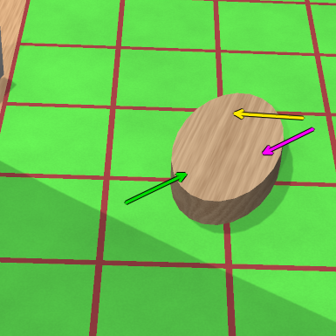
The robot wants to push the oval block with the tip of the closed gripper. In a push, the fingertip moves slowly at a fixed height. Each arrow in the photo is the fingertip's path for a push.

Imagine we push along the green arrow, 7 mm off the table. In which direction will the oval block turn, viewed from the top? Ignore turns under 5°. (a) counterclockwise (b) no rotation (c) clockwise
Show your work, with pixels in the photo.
The push goes from (126, 202) to (184, 174).
In the photo, it goes mostly right.
The center of mass is at (227, 155).
The push's line passes through the center of mass.
Pushing right, through the center of mass, slides it with almost no turn.
Answer: b
